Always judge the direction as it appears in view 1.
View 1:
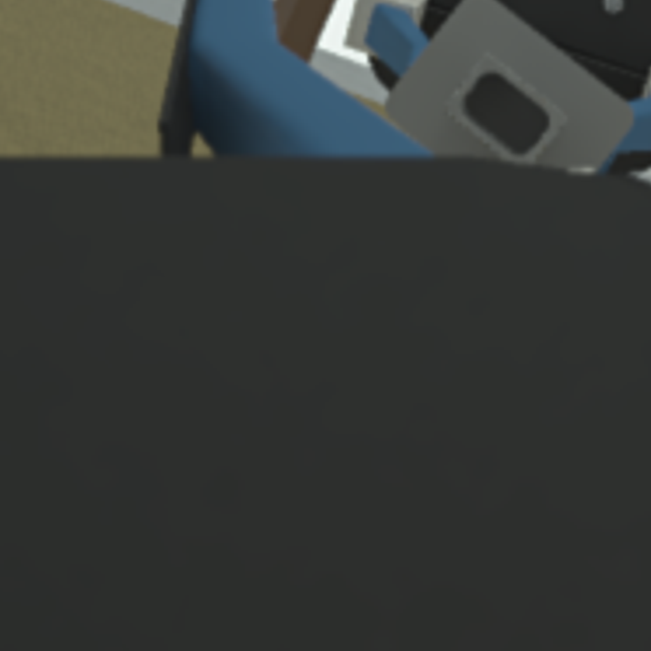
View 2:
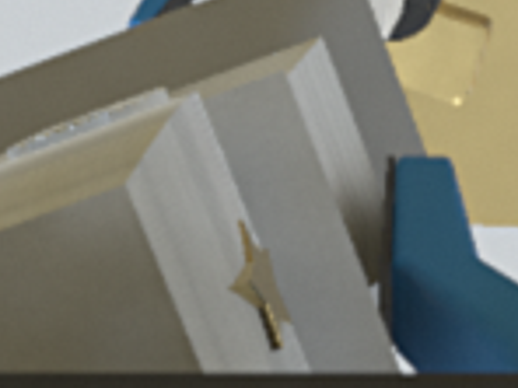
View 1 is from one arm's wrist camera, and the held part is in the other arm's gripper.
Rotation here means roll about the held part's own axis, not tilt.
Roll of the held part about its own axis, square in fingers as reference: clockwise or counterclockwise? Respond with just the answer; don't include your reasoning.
clockwise
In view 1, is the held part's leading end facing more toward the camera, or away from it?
toward
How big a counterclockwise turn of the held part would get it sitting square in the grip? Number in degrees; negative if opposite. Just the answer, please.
20
